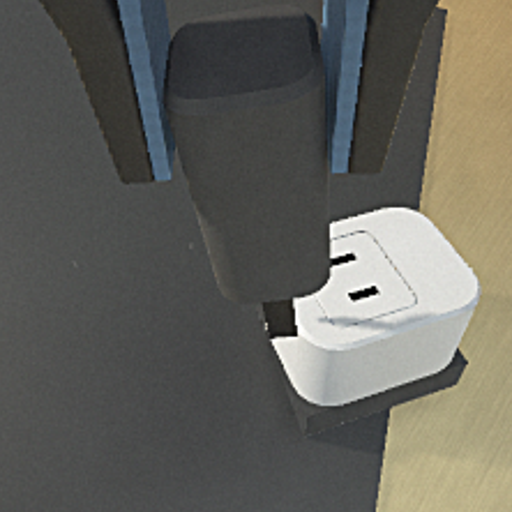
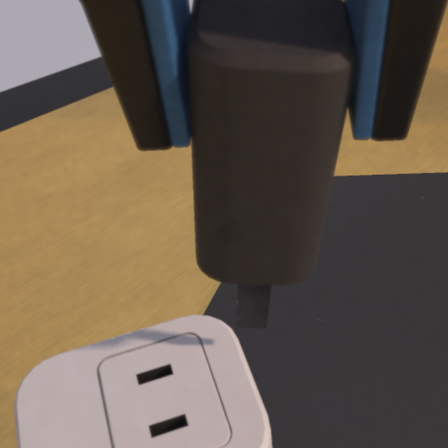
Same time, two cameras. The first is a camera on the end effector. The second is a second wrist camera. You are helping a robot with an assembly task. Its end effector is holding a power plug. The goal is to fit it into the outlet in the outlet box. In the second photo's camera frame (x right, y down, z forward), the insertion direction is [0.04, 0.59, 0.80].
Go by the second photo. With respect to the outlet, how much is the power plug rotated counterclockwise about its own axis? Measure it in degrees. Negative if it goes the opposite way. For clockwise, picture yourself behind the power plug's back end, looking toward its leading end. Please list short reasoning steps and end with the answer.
Across its leading end, its midline runs from (236, 301) to (265, 302)
Matched to the outlet, that would run from (237, 305) to (265, 299)
So it's rolled about 19° clockwise
Answer: -19
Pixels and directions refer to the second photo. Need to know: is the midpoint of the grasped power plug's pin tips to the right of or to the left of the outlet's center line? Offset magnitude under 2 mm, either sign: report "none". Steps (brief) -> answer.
Leading end at (251, 302), outlet at (161, 399)
Gap along the axis ≈ 8.4 mm
Pushed straight in, it lands at (253, 325)
Its miss has a component of 106.4 px right
Scale that way ≈ 4.65 px/mm
Offset = 106.4 / 4.65 = 22.9 mm
Answer: right
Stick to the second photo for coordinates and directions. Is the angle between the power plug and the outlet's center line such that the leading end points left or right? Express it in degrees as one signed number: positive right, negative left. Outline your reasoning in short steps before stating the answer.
Leading end at (251, 302)
50 mm back along its center line: (268, 82)
If it were straight, that would be at (229, 89)
The difference has a component of 39.9 px right
At about 6.88 px/mm, that's 39.9 / 6.88 = 5.8 mm
Its back end leans asin(5.8 / 50) = 7° that way, so its leading end points left
Answer: -7
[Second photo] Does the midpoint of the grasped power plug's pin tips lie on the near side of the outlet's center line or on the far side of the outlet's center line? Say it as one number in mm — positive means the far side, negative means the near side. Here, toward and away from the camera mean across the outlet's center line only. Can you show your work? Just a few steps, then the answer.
The second photo: leading end at (251, 302), outlet at (161, 399)
The first photo: leading end at (282, 312), outlet at (352, 276)
Let g be the gap along the axis, d the offset away from the second photo's camera, and s the offset to the right in the second photo
s ≈ 22.9 mm
In the second photo it looks 11.5 mm out along the axis: 0.51 g + 0.85 d - 0.16 s = 11.5
In the first photo it looks -10.3 mm out along the axis: 0.69 g - 0.64 d - 0.34 s = -10.3
Solving: g = 8.3 mm, d = 12.9 mm
Answer: 12.9
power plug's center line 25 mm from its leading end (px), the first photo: (269, 232)
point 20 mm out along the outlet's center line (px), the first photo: (363, 215)
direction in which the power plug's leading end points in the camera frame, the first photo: [0.15, 0.56, 0.82]
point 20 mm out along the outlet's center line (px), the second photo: (140, 346)
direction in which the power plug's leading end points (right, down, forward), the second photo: [-0.07, 0.62, 0.78]
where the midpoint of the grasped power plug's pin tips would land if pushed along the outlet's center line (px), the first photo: (281, 335)
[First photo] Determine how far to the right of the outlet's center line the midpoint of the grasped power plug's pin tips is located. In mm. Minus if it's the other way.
-15.8
